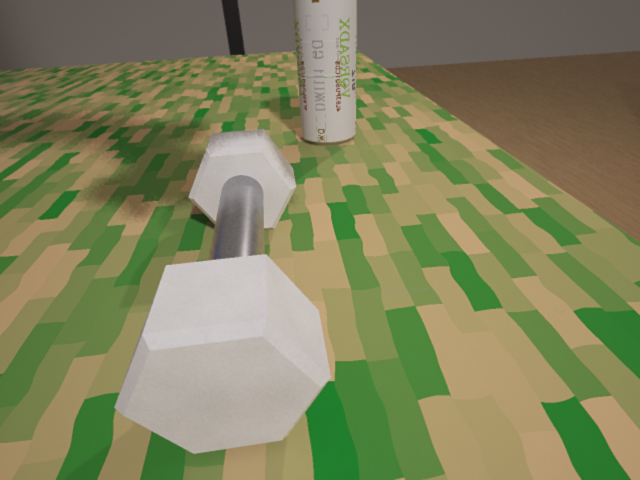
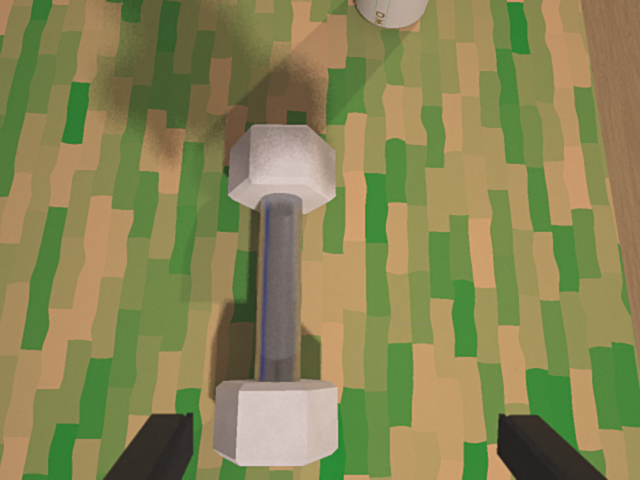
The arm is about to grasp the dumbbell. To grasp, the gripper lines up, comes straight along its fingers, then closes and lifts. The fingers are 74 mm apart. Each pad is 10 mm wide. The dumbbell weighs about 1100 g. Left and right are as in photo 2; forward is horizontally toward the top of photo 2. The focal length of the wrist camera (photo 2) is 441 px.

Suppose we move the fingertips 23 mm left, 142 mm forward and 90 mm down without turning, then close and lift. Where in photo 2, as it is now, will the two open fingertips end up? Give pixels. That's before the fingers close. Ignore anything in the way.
[211, 110] and [353, 113]

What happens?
The fingers miss it, and close on air.
